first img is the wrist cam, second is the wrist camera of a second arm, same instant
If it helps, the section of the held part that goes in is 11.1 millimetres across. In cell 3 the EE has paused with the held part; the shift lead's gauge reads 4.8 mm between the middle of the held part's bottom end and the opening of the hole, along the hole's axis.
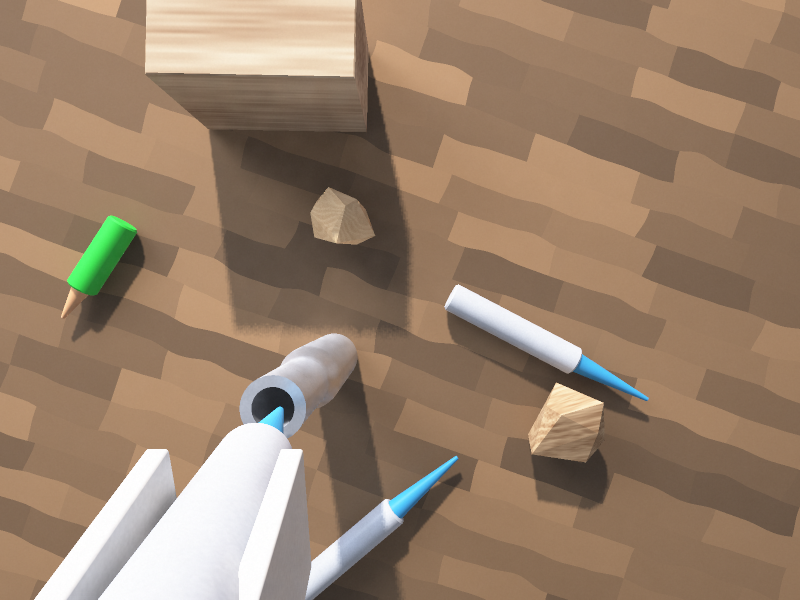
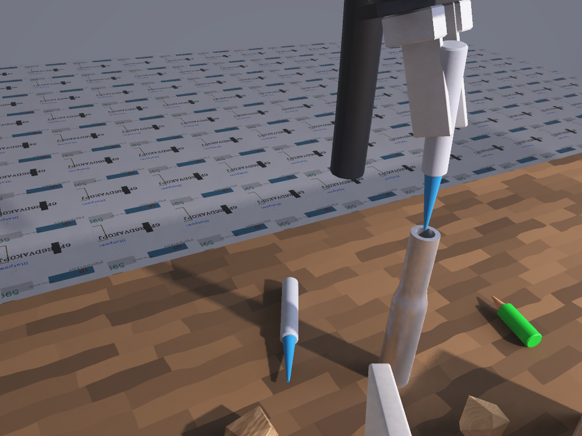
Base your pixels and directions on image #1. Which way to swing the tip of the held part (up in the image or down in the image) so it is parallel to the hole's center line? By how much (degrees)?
Down, 1°
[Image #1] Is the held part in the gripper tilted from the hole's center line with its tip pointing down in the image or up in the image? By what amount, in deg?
Up, 1°
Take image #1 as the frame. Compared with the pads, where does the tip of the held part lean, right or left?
Left
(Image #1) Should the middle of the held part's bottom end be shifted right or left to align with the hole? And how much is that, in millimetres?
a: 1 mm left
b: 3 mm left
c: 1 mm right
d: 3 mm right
b
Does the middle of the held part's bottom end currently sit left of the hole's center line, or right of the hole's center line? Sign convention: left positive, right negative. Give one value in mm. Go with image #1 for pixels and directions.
-3
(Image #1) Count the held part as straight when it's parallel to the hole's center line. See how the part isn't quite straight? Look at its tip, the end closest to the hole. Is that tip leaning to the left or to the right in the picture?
Left
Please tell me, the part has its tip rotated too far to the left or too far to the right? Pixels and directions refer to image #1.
Too far to the left.
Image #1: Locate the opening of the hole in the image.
[272, 408]
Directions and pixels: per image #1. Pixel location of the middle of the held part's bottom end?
[279, 410]
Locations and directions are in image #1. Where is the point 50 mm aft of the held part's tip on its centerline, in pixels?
[250, 469]
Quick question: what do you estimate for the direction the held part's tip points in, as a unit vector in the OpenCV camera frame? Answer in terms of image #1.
[-0.12, -0.01, 0.99]
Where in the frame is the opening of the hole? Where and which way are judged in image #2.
[425, 232]
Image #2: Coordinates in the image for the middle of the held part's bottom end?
[425, 228]
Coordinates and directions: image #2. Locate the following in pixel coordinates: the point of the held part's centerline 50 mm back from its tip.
[435, 162]
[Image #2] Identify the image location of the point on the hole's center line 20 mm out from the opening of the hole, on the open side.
[431, 207]
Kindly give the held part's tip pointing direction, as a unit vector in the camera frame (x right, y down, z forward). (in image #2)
[0.04, 0.81, 0.59]
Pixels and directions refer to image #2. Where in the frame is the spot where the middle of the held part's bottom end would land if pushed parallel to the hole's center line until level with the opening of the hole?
[423, 235]
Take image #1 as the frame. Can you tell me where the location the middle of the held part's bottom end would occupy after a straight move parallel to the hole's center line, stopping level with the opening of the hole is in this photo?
[283, 407]
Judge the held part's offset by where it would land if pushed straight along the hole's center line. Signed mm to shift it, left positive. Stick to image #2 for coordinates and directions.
-1 mm
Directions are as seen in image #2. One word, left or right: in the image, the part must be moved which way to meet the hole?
right
